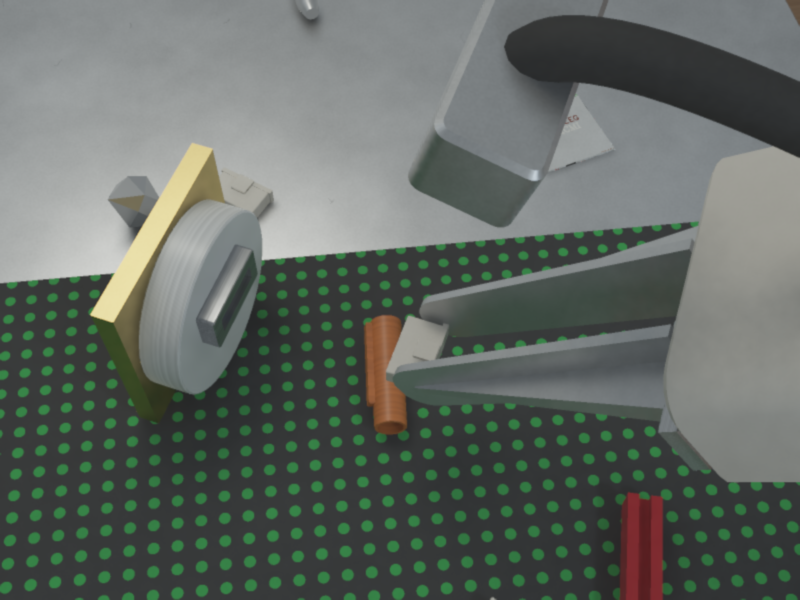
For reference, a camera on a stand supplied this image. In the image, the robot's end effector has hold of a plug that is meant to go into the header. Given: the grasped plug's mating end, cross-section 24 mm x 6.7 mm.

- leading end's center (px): (397, 347)
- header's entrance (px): (237, 298)
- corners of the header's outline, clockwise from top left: (249, 266), (251, 276), (224, 331), (221, 321)
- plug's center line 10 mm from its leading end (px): (424, 355)
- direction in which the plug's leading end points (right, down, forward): [-0.94, -0.28, 0.17]
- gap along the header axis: 60.8 mm
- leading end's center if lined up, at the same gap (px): (397, 347)
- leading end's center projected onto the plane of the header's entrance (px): (237, 298)
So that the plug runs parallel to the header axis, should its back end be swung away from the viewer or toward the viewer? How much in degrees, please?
0°
